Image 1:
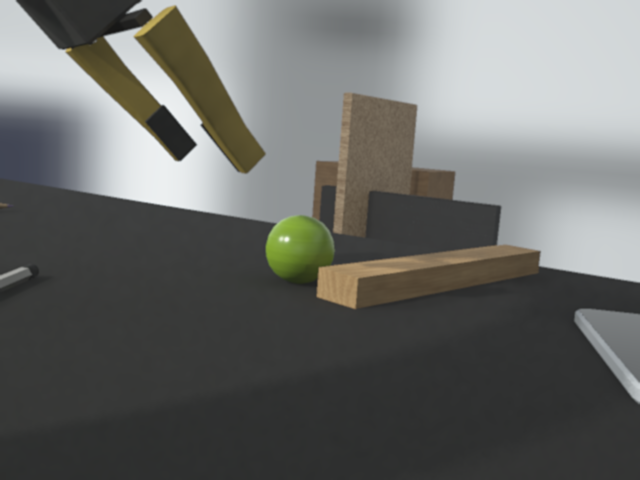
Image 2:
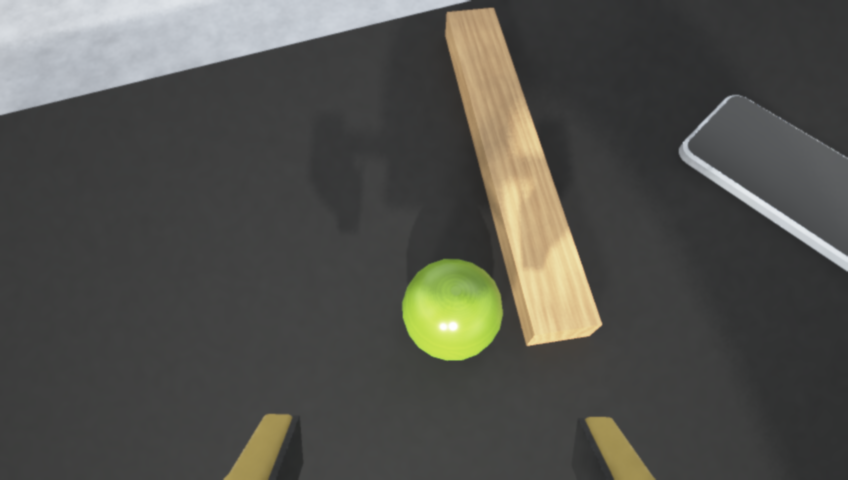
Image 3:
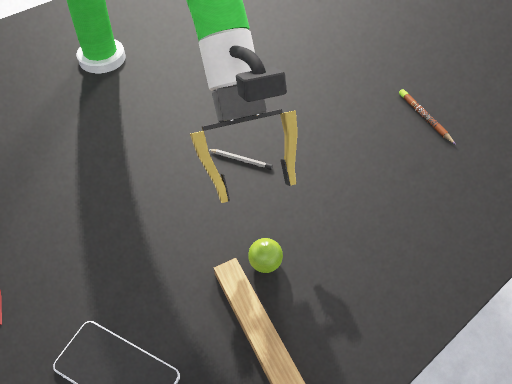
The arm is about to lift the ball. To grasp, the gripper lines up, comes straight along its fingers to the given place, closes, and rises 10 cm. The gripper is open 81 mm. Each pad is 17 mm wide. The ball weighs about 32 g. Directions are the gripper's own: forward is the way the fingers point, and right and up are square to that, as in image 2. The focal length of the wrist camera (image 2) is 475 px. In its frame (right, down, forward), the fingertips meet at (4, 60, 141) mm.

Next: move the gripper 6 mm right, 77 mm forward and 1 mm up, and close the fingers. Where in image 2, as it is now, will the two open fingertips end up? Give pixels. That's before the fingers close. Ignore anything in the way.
(356, 316) and (535, 318)

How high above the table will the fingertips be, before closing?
29 mm

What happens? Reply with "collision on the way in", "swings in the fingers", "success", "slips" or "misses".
success
